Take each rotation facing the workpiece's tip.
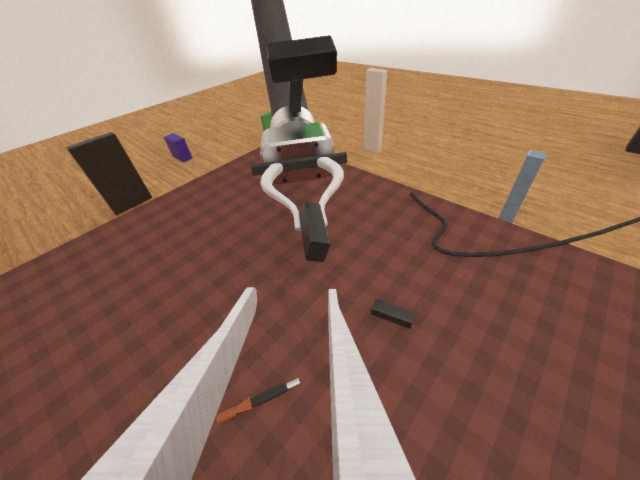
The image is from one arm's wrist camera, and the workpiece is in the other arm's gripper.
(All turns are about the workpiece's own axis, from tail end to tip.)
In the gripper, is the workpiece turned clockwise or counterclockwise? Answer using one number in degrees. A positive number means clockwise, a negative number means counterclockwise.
21
